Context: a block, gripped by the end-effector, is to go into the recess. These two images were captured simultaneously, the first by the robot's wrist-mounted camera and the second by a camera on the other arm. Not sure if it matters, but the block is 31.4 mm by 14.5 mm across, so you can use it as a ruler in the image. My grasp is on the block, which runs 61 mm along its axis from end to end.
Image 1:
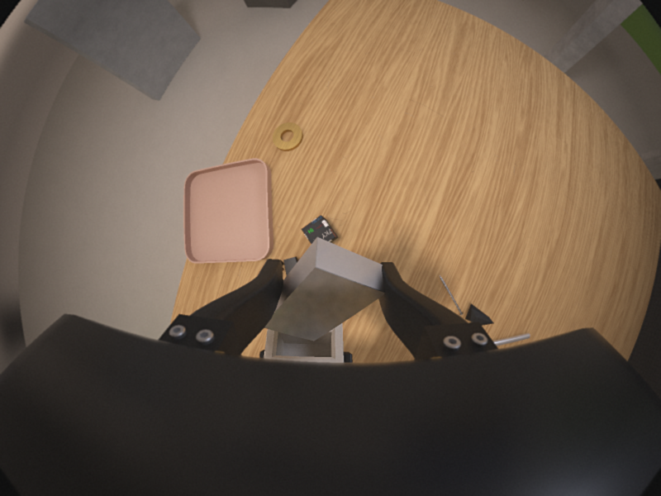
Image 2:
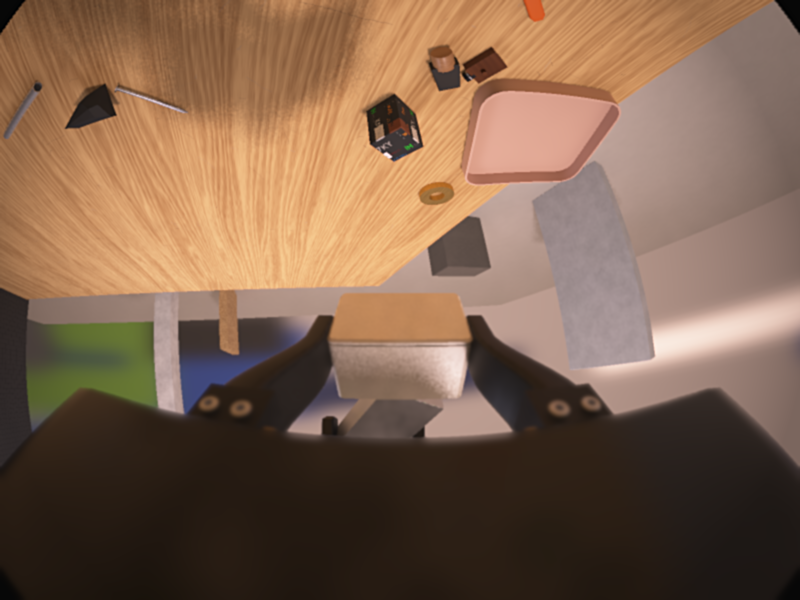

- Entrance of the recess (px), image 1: [303, 342]
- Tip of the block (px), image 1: [289, 322]
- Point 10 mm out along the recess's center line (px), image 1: [302, 336]
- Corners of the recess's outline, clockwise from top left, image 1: [277, 329], [331, 330], [331, 356], [275, 354]
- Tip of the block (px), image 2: [414, 387]
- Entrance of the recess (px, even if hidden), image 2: [399, 371]
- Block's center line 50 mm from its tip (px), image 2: [368, 436]
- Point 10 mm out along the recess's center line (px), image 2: [399, 387]
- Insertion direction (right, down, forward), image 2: [0.00, -0.85, -0.53]
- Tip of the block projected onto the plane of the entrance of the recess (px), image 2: [416, 362]
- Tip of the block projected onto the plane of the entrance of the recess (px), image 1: [293, 333]
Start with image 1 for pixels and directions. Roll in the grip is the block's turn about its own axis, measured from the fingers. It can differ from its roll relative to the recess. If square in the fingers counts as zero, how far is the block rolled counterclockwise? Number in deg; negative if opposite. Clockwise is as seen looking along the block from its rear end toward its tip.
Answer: 0
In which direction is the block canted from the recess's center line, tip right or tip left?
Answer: Left
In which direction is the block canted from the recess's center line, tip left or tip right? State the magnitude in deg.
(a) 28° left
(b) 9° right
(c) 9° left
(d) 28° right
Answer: a
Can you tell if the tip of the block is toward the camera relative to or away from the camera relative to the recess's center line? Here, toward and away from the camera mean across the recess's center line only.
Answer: Away
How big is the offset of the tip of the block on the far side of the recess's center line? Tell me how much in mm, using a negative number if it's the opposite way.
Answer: +7
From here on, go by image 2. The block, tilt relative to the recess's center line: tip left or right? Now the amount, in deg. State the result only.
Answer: Right, 30°
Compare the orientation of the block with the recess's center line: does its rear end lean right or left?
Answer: Left
